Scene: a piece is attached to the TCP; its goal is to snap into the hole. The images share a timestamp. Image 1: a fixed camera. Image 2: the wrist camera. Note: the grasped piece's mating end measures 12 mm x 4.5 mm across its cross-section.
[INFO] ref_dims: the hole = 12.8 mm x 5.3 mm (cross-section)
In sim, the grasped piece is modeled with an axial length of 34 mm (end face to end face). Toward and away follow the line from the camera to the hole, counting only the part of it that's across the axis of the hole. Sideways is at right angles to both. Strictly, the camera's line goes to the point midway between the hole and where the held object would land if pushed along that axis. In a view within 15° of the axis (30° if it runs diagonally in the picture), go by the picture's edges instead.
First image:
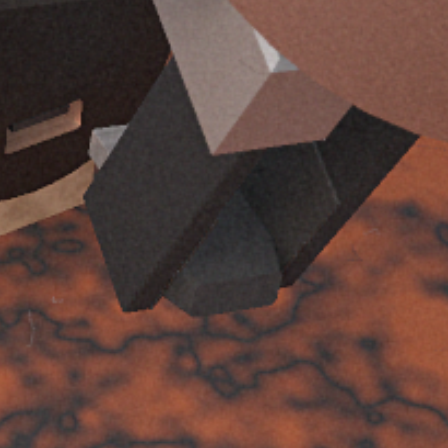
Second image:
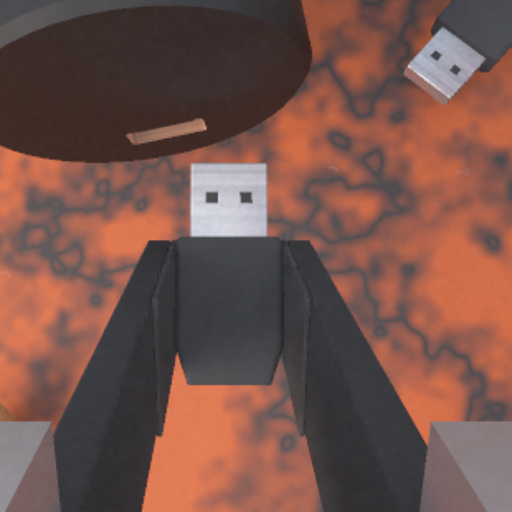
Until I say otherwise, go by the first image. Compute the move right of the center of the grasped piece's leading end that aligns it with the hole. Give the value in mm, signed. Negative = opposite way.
-8

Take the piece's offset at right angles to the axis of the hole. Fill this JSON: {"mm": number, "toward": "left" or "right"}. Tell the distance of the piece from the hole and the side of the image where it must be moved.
{"mm": 8, "toward": "left"}

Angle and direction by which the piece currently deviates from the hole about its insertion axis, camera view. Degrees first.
6° clockwise

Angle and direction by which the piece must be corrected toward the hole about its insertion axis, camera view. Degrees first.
6° counterclockwise

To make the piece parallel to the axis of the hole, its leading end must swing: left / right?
left

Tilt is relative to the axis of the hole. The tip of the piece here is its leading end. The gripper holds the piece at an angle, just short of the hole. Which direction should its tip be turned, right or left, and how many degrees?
Left, 8 degrees
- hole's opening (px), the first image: (44,126)
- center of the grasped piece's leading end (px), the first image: (128,135)
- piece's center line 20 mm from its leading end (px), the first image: (189,225)
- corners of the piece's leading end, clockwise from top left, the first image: (92,128), (168,117), (163,142), (87,153)
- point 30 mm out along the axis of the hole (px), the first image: (165,251)
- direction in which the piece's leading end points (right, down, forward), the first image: [-0.29, -0.53, 0.79]
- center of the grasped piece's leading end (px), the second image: (228,166)
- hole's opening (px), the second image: (167,132)
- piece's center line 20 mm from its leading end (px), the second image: (229,290)
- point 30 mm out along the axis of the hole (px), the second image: (197,311)
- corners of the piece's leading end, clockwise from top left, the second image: (190,162), (267,162), (265,169), (192,169)
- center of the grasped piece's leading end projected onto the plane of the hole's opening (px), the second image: (220,119)
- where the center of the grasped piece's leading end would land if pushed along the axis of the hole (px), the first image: (96,104)
